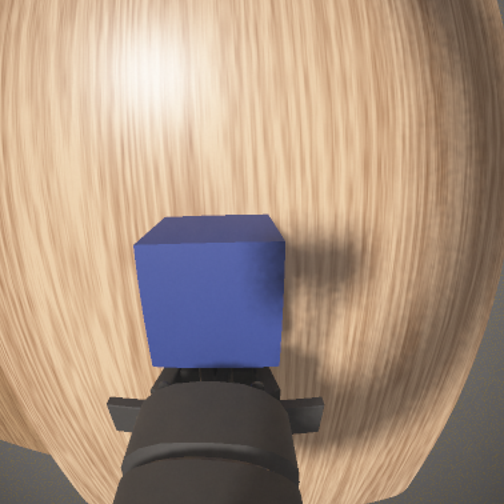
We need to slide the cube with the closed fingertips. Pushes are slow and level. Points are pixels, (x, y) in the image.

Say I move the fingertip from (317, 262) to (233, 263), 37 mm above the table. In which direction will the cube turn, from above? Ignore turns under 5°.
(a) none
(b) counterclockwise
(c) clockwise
b
